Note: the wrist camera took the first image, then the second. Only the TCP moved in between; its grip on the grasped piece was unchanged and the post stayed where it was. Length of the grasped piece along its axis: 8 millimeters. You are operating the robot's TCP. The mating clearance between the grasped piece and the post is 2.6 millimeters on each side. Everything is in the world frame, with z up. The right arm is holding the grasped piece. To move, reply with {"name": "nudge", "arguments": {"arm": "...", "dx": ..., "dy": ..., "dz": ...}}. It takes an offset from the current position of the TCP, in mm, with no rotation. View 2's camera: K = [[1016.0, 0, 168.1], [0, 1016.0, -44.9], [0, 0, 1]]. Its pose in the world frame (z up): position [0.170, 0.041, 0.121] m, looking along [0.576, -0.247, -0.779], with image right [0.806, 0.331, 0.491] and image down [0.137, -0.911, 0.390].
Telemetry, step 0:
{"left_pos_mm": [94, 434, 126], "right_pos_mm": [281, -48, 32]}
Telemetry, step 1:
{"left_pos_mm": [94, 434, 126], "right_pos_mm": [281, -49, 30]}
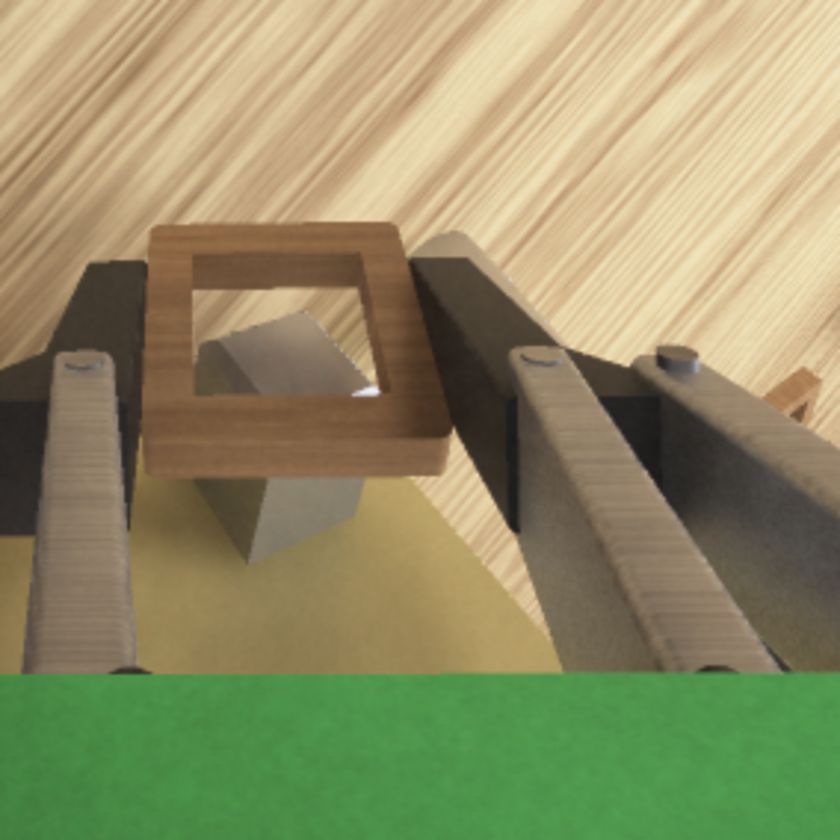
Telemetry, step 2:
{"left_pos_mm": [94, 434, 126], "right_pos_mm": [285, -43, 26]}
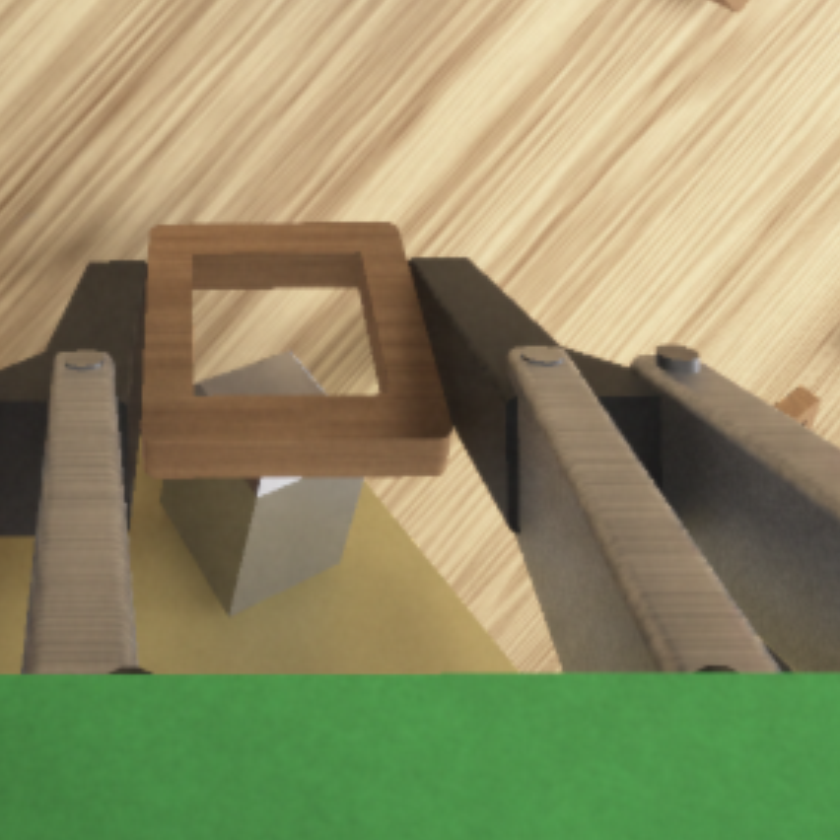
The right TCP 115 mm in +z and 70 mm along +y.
{"name": "nudge", "arguments": {"arm": "right", "dx": 0, "dy": 70, "dz": 115}}

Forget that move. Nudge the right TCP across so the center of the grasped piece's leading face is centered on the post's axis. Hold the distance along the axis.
{"name": "nudge", "arguments": {"arm": "right", "dx": 2, "dy": 0, "dz": 0}}
